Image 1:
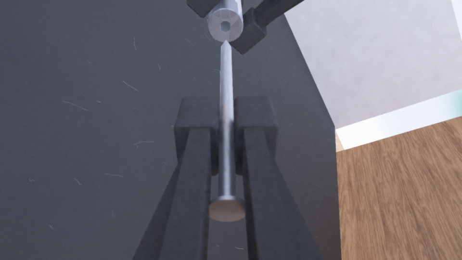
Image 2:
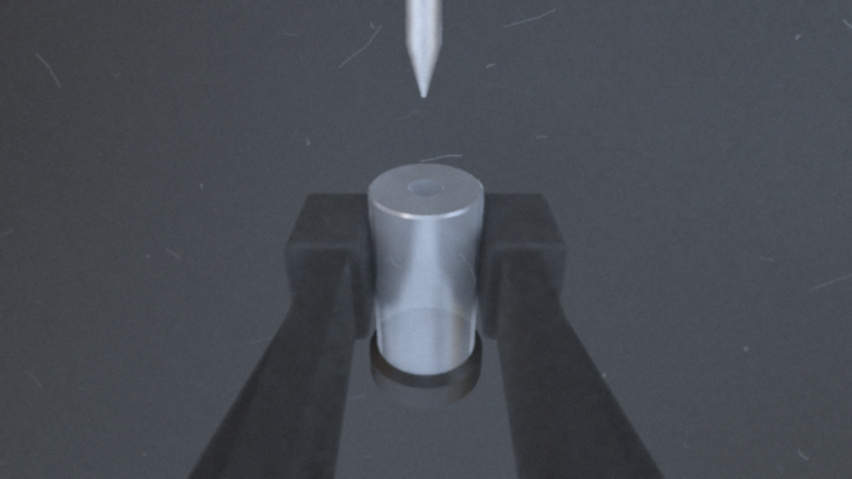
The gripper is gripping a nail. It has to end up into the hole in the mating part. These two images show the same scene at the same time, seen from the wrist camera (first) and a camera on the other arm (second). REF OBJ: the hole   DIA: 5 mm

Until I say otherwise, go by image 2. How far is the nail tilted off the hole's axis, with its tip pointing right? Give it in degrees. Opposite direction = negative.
0
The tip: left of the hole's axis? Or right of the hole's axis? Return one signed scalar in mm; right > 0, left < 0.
-0.3
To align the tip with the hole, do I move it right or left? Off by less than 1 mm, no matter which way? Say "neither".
neither
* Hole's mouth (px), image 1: (225, 26)
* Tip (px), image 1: (225, 40)
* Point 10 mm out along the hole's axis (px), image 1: (225, 36)
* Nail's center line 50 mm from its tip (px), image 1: (226, 120)
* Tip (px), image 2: (423, 96)
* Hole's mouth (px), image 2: (426, 187)
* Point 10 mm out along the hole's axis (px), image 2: (426, 119)
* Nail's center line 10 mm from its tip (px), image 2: (423, 13)
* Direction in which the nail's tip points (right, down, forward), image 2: [0.00, 0.84, 0.55]
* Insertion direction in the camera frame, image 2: [0.00, 0.84, 0.55]
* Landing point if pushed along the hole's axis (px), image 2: (423, 187)
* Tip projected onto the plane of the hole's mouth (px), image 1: (225, 26)
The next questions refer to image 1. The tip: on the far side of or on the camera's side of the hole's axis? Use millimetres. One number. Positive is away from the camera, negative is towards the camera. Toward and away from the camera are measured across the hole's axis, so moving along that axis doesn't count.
+0.2
